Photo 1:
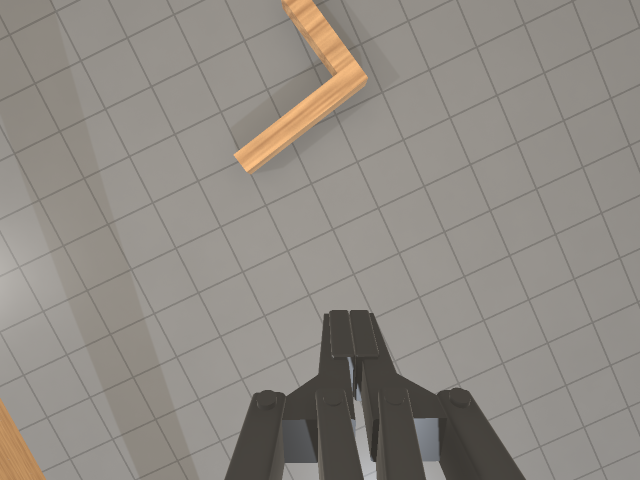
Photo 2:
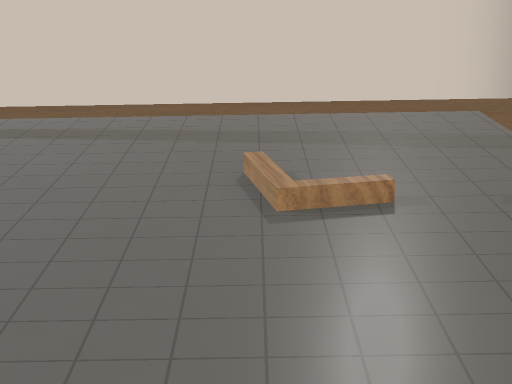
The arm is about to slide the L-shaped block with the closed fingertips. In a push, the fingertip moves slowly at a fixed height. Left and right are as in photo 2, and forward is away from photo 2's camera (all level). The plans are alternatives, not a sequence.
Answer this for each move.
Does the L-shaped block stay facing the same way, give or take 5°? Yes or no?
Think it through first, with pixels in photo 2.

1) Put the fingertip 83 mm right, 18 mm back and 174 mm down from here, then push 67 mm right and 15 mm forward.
Center of mass: [296, 183]
Path: [229, 177] to [311, 171]
Looking along the push, its line passes 36 mm left of the center of mass.
Pushing on the left turns it clockwise.
Answer: No

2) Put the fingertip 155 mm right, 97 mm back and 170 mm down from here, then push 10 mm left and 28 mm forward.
Center of mass: [296, 183]
Path: [328, 197] to [311, 187]
Looking along the push, its line passes 1 mm right of the center of mass.
That leaves almost no lever to turn it.
Answer: Yes

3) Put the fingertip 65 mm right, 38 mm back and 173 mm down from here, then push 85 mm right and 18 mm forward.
Center of mass: [296, 183]
Path: [205, 182] to [313, 174]
Looking along the push, its line passes 19 mm left of the center of mass.
Pushing on the left turns it clockwise.
Answer: No

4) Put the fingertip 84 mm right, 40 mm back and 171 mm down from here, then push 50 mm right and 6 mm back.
Center of mass: [296, 183]
Path: [229, 180] to [294, 181]
Looking along the push, its line passes 3 mm right of the center of mass.
That leaves almost no lever to turn it.
Answer: Yes

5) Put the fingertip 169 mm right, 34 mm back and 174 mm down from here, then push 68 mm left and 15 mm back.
Center of mass: [296, 183]
Path: [338, 180] to [252, 186]
Looking along the push, its line passes 1 mm right of the center of mass.
That leaves almost no lever to turn it.
Answer: Yes
